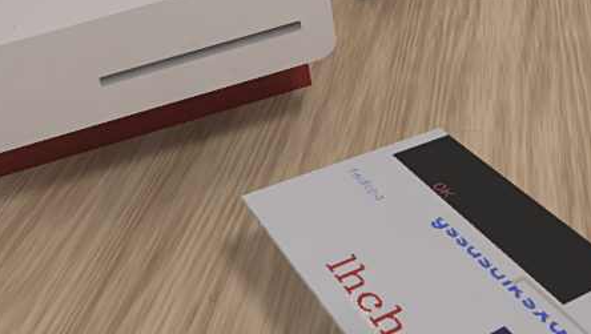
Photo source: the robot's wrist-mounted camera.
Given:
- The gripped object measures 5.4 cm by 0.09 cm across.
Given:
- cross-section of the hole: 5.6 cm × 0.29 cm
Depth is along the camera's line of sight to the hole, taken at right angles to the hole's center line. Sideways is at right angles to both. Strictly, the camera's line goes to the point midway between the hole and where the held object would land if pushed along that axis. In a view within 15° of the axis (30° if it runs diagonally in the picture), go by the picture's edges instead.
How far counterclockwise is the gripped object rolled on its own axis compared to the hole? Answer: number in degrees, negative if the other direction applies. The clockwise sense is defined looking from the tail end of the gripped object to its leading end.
-10
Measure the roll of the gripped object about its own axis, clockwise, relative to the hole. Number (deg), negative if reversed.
10
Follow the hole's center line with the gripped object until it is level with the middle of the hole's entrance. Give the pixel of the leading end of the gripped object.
[293, 70]
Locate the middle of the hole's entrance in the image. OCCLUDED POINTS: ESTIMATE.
[202, 53]
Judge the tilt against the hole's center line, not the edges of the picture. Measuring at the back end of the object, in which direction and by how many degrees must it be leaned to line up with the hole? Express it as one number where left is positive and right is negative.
+13°
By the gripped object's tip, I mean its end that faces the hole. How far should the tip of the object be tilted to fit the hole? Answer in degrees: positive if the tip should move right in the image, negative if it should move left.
+13°
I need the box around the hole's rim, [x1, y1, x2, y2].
[98, 20, 301, 86]
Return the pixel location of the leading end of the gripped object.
[346, 160]
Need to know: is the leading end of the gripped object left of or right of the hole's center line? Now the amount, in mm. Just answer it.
20.8 mm right
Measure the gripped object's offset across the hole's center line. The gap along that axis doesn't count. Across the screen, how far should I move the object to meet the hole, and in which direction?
20.8 mm to the left
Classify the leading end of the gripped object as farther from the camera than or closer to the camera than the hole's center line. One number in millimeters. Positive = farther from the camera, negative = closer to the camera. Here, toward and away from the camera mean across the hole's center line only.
17.7
